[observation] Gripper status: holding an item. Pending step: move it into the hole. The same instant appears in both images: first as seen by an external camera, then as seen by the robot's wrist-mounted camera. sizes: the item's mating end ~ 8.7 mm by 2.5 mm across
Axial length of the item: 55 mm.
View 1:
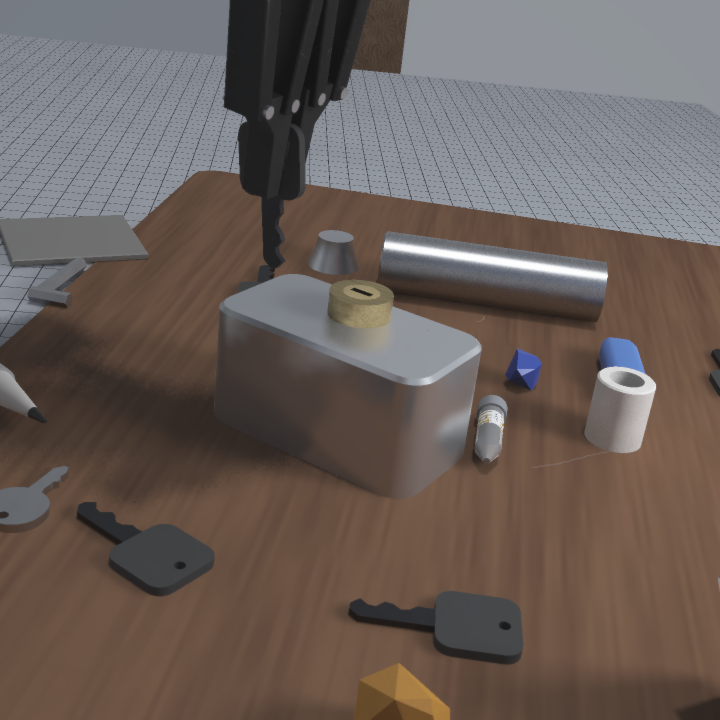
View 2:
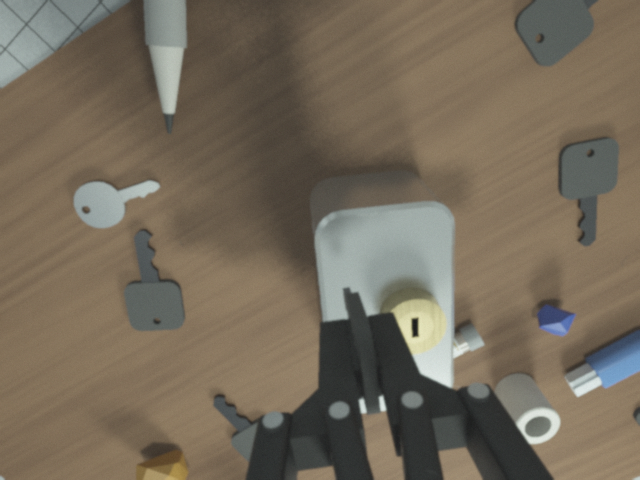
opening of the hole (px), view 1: (361, 292)
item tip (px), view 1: (274, 267)
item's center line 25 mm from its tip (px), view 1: (272, 202)
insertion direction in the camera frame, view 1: [-0.11, 0.89, 0.44]
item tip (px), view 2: (346, 295)
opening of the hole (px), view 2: (415, 327)
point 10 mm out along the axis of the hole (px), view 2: (421, 342)
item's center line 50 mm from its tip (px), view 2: (367, 366)
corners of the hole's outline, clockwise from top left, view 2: (410, 317), (418, 316), (419, 337), (411, 338)
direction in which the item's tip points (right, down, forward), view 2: [-0.06, -0.25, 0.97]
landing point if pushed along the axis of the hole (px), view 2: (343, 282)
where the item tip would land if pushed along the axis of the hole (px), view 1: (272, 292)
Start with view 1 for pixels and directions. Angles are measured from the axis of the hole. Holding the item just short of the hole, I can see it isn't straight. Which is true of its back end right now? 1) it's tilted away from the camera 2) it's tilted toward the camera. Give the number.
1
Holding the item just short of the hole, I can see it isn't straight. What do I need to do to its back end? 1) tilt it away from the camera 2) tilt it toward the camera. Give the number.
2
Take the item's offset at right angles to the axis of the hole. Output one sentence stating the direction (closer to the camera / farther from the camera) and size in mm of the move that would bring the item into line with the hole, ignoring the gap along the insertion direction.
Move it 9.1 mm farther from the camera.
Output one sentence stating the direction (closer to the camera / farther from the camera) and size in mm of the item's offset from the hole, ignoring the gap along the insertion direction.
The item is 9.1 mm closer to the camera.
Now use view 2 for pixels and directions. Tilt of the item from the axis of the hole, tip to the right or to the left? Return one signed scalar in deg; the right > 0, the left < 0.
-2
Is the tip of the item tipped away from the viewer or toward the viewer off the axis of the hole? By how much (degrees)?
away, 7°
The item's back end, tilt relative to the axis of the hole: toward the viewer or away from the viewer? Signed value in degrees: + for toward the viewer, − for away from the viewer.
7
